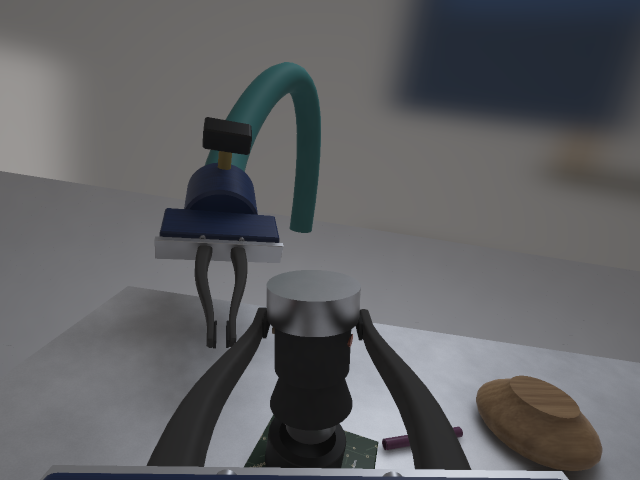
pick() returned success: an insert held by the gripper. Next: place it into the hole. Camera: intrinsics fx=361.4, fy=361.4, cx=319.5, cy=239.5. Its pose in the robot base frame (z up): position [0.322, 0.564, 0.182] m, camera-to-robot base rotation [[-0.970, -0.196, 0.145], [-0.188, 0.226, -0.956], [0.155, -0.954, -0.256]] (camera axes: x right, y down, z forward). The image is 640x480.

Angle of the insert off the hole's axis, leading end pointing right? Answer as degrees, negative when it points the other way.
+7.8

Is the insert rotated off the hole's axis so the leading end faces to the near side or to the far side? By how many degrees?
near side, 1.8 degrees

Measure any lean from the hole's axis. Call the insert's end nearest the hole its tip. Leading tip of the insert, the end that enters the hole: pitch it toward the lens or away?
Away

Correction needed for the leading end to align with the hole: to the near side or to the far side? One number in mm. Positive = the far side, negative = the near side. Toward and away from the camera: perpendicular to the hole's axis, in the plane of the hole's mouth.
-2

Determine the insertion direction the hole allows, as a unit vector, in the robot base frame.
[0.00, 0.00, -1.00]

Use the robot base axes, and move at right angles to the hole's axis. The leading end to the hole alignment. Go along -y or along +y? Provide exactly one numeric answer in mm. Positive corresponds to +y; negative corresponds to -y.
+2

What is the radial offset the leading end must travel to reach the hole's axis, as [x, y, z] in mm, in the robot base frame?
[0.7, 2.2, 0.0]

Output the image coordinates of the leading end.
(310, 426)

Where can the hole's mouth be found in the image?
(307, 433)

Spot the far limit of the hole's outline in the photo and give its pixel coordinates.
(311, 413)

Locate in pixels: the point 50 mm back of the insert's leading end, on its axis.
(312, 337)

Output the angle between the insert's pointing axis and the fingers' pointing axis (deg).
90.0 degrees

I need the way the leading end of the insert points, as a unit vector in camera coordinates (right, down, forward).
[-0.02, 0.98, 0.21]

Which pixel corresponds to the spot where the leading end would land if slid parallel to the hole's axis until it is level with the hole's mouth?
(309, 430)
